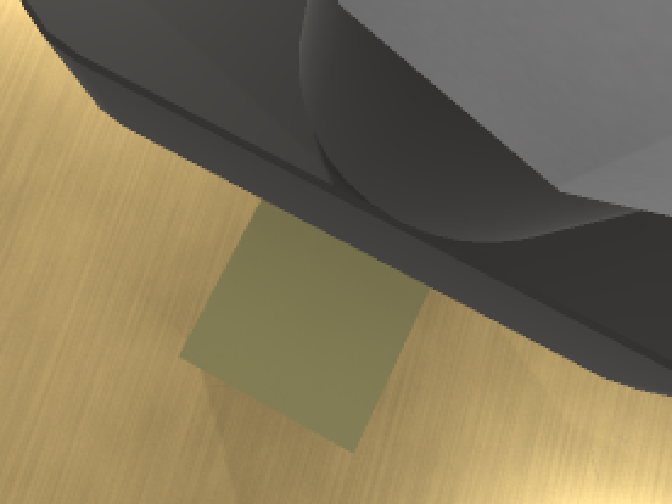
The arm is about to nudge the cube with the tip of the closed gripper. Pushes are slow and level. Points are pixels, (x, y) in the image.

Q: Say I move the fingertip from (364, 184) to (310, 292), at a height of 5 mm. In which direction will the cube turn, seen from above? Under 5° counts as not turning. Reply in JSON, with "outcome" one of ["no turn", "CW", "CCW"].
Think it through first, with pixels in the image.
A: In the image, it goes mostly down.
The center of mass is at (303, 313). Projected to the push's height, it's at (299, 312).
The push's line passes through the center of mass.
Pushing down, through the center of mass, slides it with almost no turn.
Answer: {"outcome": "no turn"}
